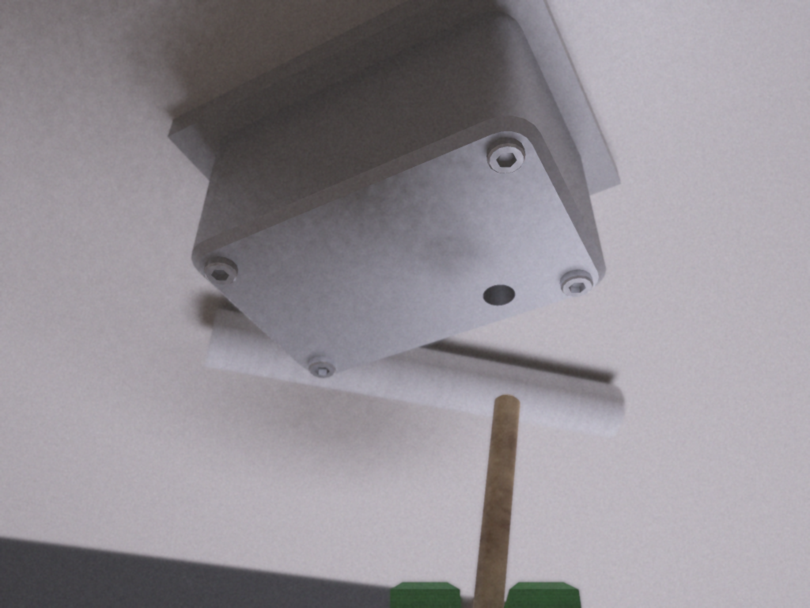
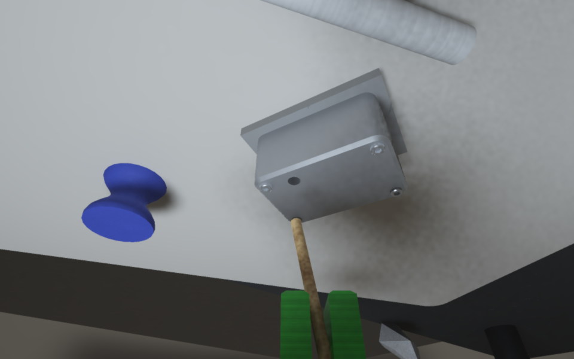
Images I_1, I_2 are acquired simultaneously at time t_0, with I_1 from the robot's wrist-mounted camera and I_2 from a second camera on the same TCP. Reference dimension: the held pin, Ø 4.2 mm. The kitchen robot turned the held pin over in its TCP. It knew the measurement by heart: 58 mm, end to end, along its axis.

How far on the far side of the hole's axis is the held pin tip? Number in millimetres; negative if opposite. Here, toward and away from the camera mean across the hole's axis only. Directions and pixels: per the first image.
1
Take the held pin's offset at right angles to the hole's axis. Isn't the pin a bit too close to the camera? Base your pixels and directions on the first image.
No
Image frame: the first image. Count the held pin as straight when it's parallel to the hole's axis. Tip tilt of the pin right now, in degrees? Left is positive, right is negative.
-9°
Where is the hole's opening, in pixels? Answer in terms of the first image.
(499, 295)
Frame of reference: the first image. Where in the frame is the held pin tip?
(507, 398)
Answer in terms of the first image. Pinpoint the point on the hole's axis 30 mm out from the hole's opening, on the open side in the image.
(514, 444)
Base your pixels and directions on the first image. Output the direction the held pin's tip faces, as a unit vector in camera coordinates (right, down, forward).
[0.16, -0.77, 0.61]
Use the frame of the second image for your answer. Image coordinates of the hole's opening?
(294, 181)
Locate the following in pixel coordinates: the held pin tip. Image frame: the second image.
(295, 219)
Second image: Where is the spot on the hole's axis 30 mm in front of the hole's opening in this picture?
(295, 240)
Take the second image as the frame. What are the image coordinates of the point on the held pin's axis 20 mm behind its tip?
(305, 265)
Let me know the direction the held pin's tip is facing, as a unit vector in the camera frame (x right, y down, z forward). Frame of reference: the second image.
[-0.16, -0.73, 0.66]
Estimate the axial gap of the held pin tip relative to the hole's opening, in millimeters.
21
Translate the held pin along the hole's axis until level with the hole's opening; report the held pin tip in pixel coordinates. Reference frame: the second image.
(294, 179)
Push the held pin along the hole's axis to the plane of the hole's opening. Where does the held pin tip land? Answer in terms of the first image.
(497, 298)
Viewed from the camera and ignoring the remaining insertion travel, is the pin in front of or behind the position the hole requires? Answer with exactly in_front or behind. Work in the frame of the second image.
in_front
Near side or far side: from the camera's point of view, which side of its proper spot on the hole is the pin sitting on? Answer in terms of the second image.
Near side
